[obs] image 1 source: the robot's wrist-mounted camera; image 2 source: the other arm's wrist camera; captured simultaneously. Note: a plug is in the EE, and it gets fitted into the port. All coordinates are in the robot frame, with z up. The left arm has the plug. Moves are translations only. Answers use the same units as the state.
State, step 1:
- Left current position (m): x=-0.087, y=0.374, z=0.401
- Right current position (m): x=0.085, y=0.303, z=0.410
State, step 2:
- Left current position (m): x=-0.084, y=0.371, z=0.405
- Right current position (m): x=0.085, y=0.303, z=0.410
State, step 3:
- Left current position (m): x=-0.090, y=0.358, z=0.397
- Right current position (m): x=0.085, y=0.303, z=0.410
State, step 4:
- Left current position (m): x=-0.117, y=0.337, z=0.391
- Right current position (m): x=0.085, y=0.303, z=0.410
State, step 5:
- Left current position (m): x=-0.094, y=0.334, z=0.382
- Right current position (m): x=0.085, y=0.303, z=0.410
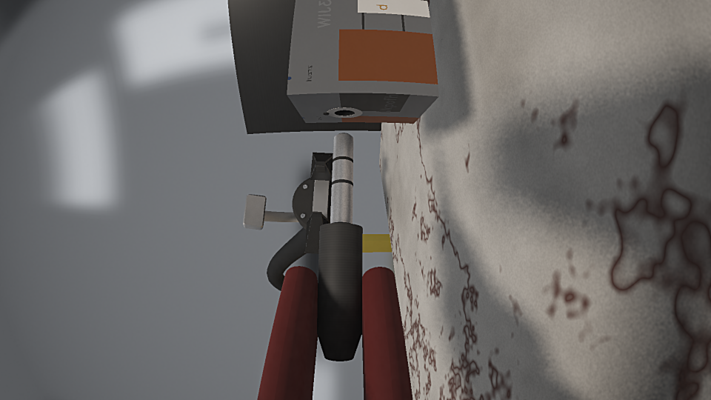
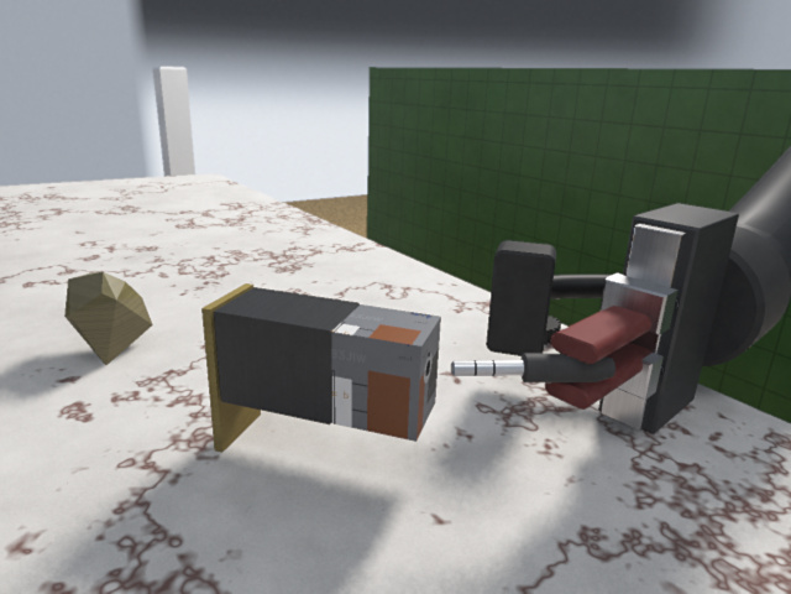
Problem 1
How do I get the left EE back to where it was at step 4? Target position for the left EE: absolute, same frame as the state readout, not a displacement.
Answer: x=-0.117, y=0.337, z=0.391
